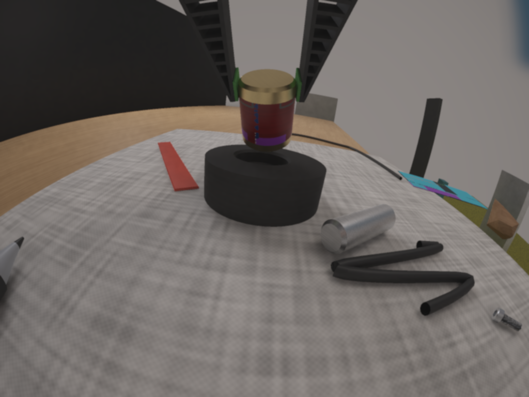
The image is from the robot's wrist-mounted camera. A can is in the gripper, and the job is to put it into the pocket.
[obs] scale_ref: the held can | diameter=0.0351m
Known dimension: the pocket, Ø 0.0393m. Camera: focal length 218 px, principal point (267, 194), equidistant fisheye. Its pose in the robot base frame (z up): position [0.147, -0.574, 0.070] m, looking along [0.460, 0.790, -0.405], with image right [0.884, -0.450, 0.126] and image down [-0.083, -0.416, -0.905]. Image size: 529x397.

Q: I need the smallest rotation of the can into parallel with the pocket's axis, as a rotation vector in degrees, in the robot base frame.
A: [-23, 18, 0]
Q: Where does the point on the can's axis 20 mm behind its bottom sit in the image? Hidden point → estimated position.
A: (267, 114)
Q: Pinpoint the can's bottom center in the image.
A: (266, 137)
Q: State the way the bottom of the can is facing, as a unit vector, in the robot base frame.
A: [0.31, 0.38, -0.87]
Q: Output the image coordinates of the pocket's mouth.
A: (262, 156)
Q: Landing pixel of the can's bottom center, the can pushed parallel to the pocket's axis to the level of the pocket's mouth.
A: (264, 156)
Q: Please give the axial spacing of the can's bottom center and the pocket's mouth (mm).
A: 14.4
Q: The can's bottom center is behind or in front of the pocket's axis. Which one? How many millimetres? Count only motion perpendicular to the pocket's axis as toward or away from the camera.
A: Can't tell exactly from this view: somewhere between 7.0 mm in front and 6.0 mm behind. I'd look again from closer, or from another side.
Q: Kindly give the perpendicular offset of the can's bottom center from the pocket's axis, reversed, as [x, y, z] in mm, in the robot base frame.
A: [-1.2, 1.0, 0.0]
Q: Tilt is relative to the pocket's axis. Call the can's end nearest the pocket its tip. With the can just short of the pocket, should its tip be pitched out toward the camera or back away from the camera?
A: Out toward the camera
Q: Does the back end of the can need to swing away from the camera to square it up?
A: Yes
